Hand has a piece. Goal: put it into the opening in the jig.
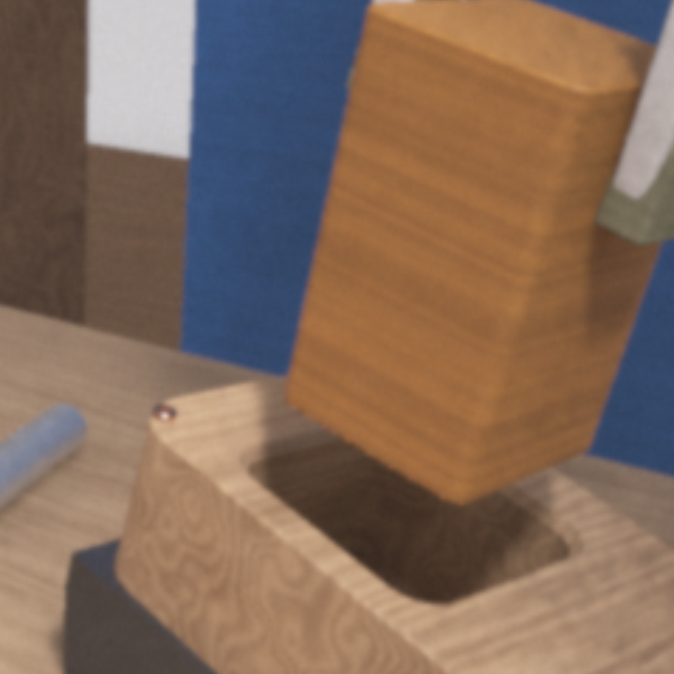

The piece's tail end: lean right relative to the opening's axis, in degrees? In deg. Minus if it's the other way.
-4
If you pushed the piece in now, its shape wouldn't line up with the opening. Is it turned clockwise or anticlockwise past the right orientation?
It's turned anticlockwise past it.
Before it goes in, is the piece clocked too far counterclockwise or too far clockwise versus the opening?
counterclockwise
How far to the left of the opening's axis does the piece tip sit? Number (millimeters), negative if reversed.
0.8
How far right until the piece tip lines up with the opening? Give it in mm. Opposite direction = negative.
0.8
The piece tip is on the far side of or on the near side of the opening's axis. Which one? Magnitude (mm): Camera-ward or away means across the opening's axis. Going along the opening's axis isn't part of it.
Near side, 4.3 mm
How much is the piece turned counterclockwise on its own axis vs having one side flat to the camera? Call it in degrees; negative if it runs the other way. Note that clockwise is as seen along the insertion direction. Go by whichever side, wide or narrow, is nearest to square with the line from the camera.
-32
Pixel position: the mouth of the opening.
[413, 500]
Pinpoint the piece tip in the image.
[436, 425]
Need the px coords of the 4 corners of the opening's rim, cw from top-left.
[235, 456], [405, 414], [588, 542], [423, 605]
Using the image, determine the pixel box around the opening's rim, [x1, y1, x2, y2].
[235, 414, 588, 605]
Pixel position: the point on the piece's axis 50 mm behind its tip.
[515, 148]
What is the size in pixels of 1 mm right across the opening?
5.4
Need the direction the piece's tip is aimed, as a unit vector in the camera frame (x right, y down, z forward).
[-0.17, 0.82, 0.55]
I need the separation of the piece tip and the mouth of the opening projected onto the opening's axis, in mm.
17.9 mm
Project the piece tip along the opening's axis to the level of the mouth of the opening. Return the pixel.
[405, 509]
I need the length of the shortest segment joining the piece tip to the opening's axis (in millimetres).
4.3 mm
